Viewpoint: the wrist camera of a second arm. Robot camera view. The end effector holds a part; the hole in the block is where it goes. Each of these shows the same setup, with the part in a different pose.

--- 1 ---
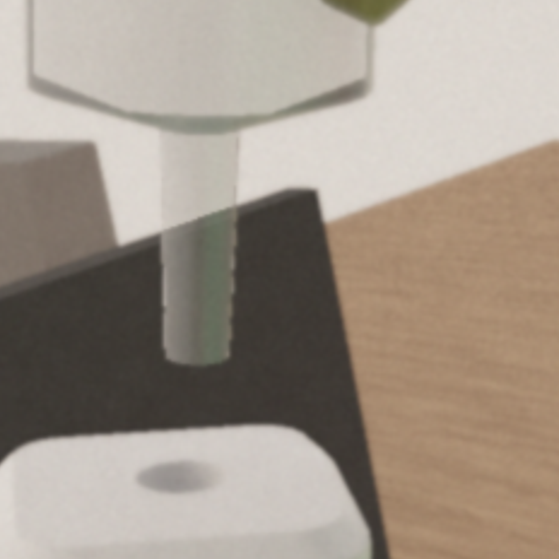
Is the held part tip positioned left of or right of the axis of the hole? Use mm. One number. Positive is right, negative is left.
1.3
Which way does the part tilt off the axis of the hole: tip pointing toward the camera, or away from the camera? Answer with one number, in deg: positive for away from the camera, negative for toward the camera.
0.9
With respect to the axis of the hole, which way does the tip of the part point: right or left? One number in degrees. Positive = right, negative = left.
-2.0
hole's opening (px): (181, 476)

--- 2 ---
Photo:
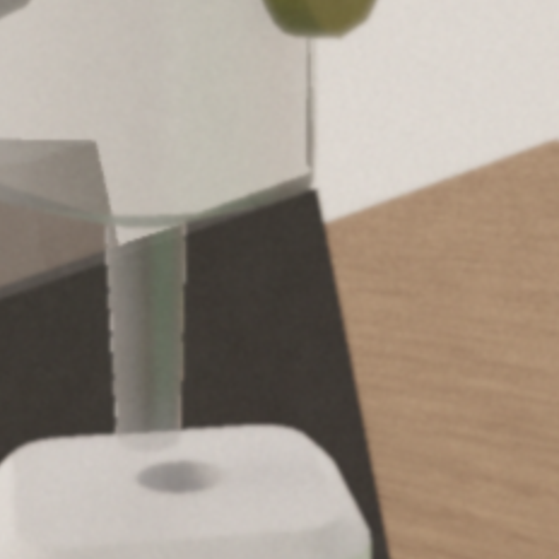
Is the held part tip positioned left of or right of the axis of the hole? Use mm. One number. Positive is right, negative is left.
-2.3
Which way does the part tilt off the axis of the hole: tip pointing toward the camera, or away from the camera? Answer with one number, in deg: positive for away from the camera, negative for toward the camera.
0.6
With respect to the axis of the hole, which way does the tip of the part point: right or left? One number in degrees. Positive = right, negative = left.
-0.9
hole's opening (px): (181, 476)

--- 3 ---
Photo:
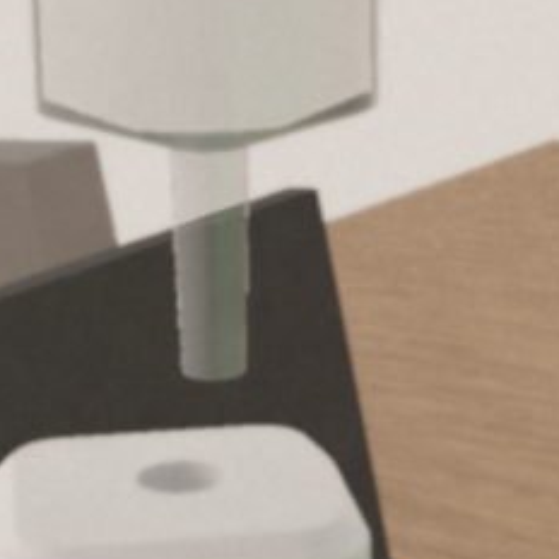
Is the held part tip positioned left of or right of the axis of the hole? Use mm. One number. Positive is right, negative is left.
2.5
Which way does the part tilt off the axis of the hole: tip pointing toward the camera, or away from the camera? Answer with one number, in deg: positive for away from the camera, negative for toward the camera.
0.0
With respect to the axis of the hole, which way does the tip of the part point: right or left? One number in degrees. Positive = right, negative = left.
0.0
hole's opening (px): (181, 476)

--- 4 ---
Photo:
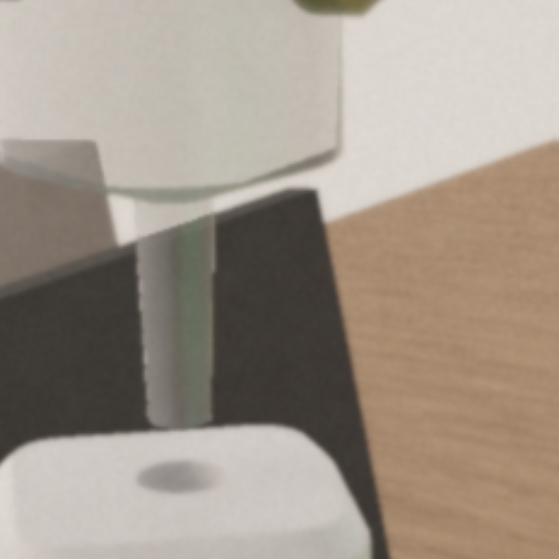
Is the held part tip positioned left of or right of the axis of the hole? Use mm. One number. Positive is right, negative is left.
0.0
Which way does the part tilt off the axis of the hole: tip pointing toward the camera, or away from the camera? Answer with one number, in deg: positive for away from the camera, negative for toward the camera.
0.0
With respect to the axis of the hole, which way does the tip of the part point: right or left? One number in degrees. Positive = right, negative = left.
0.0
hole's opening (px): (181, 476)

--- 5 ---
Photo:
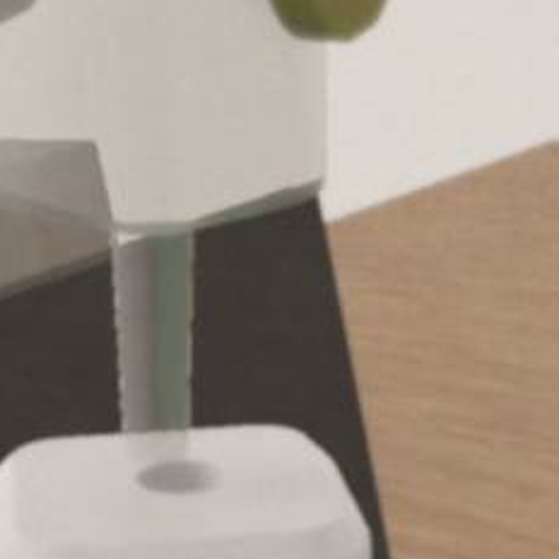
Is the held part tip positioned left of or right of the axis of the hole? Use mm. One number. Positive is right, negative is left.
-1.7
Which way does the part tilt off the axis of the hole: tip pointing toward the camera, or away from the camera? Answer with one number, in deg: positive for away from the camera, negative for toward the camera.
0.3
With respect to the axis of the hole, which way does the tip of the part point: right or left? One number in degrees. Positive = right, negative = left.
-0.7
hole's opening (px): (181, 476)

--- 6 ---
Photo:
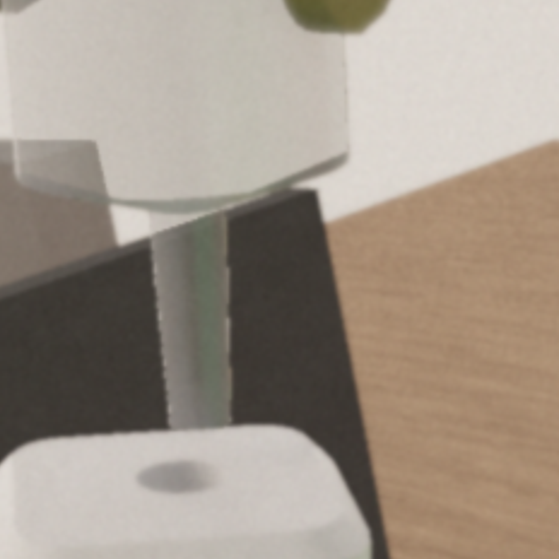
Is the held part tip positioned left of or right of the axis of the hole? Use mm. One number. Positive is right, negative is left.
1.5
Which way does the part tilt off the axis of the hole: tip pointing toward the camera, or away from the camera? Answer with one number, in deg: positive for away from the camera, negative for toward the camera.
-0.2
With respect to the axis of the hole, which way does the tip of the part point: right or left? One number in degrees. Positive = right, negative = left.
2.1
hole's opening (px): (181, 476)

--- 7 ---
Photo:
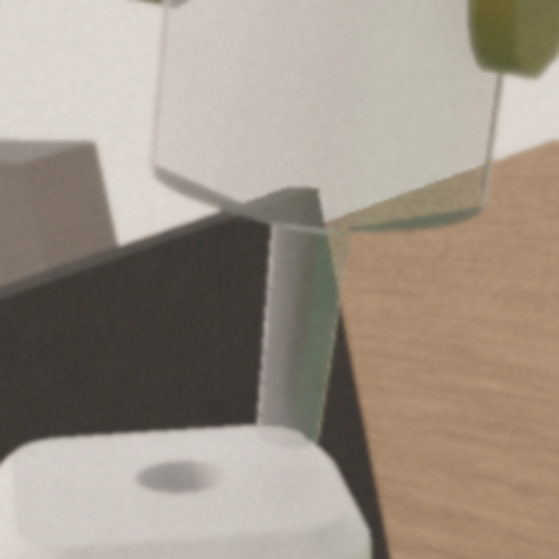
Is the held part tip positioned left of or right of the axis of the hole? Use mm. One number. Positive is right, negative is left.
7.7
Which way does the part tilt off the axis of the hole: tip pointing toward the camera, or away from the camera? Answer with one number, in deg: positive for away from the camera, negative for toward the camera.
3.8
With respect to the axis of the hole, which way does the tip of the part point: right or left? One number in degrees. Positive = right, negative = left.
-6.8
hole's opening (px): (181, 476)
